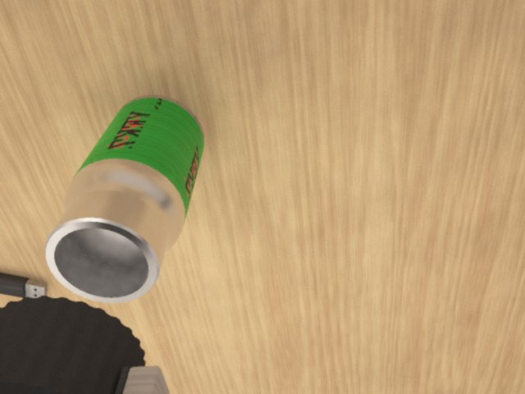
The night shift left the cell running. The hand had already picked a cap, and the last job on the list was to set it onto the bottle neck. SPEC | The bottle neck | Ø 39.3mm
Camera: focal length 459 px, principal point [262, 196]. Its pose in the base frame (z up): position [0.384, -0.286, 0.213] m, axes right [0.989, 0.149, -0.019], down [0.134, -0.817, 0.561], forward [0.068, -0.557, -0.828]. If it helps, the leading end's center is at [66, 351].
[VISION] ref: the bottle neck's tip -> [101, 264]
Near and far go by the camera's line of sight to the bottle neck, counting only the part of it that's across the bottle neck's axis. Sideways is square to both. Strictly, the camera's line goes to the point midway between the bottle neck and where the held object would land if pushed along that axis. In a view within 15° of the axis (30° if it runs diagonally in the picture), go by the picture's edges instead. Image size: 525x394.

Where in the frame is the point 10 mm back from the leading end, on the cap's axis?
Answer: [52, 382]
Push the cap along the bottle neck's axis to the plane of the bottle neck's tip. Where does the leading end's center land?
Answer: [103, 268]
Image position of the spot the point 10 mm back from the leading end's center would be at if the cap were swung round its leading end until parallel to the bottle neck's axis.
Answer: [52, 382]
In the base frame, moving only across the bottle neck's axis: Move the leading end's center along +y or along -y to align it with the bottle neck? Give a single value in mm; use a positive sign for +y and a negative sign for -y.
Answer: 2
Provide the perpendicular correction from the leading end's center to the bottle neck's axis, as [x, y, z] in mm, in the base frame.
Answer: [-0.3, 1.9, 0.0]
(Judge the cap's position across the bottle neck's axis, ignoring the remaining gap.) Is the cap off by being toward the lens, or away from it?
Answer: Away from the lens, 2 mm.
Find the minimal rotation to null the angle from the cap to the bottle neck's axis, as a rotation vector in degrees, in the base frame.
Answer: [0, 0, 0]
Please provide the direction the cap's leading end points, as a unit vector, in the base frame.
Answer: [0.00, 0.00, -1.00]
